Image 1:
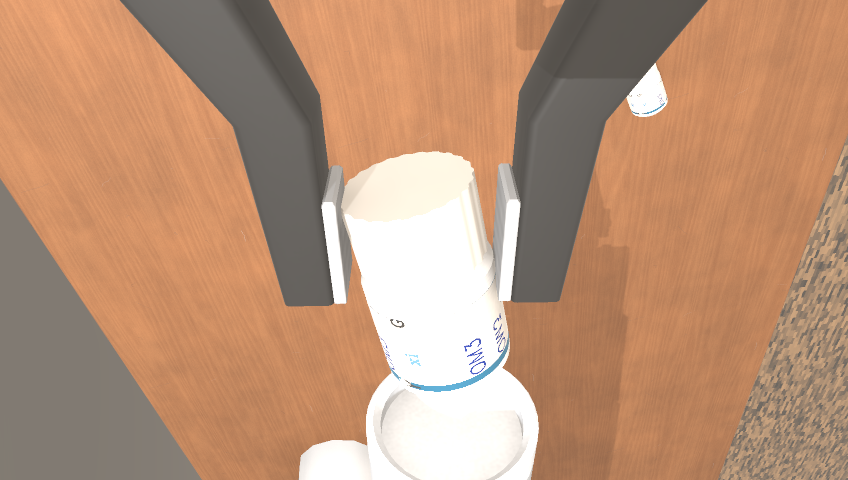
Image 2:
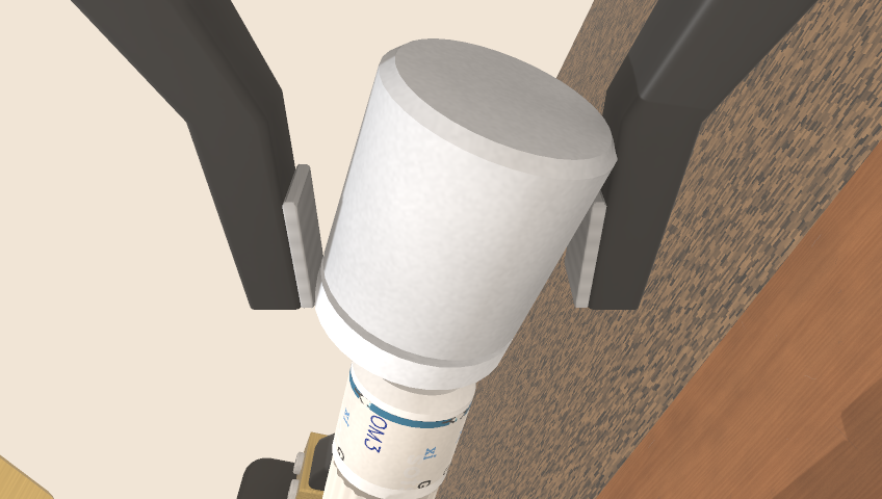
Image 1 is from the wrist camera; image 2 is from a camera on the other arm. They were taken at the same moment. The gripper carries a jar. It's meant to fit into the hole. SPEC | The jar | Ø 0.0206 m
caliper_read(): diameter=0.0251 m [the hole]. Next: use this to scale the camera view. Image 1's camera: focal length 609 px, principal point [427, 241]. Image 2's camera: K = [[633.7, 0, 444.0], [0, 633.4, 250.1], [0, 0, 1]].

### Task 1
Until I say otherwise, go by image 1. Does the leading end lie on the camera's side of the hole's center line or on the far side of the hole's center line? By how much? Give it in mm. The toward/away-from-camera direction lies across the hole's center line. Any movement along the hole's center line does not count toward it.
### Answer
Far side, 4.1 mm

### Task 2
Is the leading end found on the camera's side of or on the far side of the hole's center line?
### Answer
Far side

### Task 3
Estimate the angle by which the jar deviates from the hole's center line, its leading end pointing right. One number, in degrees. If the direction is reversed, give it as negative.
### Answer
12

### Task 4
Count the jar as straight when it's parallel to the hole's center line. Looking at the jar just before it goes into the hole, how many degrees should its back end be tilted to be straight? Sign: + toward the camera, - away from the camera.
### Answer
+3°

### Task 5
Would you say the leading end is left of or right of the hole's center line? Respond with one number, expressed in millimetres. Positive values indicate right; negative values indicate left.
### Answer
-0.4

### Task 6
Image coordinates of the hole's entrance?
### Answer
[451, 416]

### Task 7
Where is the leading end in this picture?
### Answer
[451, 358]

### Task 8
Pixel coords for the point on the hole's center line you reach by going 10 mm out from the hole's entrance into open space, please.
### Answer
[452, 378]

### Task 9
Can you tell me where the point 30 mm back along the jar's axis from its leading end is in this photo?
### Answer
[411, 209]

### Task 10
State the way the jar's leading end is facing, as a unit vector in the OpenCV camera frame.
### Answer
[0.21, 0.82, 0.54]

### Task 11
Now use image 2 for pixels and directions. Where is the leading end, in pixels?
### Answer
[418, 361]

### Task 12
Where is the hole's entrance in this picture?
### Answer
[412, 310]

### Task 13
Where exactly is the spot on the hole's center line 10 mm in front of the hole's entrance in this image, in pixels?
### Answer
[394, 353]

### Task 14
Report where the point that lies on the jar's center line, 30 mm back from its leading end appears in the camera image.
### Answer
[379, 493]

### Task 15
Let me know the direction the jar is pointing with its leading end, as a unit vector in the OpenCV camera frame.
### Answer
[0.25, -0.87, -0.42]

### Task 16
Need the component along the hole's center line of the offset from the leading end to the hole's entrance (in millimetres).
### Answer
10.2 mm

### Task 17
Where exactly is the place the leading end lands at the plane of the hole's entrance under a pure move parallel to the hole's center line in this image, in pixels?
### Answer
[438, 317]

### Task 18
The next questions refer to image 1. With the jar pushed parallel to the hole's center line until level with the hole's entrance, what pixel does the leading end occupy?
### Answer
[450, 397]
